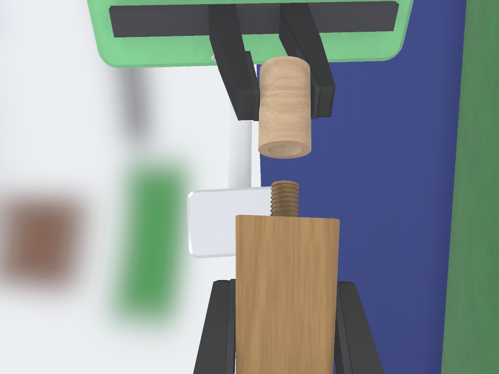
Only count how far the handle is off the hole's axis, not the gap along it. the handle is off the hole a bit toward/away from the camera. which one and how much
away, 7.4 mm
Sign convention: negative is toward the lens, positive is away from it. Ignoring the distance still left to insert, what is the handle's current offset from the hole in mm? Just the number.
7.4
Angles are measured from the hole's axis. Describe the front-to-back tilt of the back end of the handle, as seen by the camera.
Leaning toward the camera
